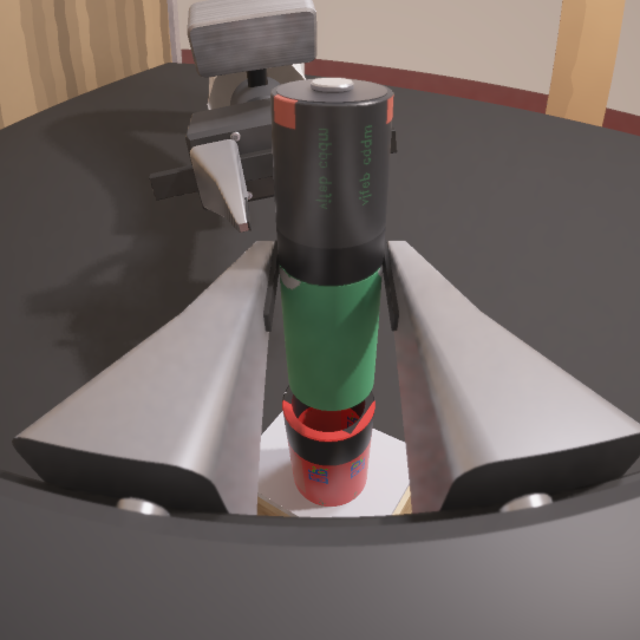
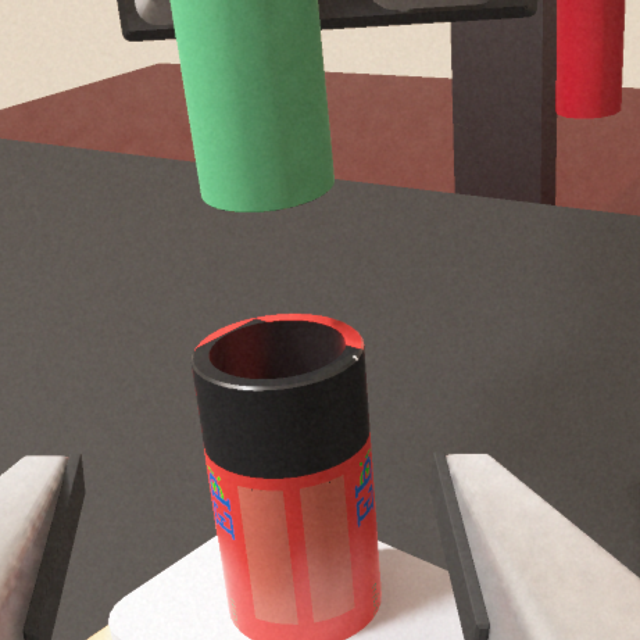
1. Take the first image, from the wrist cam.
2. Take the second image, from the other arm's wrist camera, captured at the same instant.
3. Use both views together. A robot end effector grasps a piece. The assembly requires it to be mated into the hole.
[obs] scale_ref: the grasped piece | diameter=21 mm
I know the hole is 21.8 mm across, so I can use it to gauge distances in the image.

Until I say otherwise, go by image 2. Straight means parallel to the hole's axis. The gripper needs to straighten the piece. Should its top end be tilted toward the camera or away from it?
away
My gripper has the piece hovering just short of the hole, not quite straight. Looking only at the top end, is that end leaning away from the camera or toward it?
Toward the camera.
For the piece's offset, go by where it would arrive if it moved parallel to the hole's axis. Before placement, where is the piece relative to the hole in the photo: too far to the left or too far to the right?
It's too far to the right.
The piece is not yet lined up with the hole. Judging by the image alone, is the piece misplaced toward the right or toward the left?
Toward the right
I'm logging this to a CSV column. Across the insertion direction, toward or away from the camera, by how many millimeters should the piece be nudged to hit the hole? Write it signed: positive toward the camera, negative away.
9.4
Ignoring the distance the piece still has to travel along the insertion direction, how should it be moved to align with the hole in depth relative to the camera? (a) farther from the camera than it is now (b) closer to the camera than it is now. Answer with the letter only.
b
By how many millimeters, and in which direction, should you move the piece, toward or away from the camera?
9.4 mm toward the camera
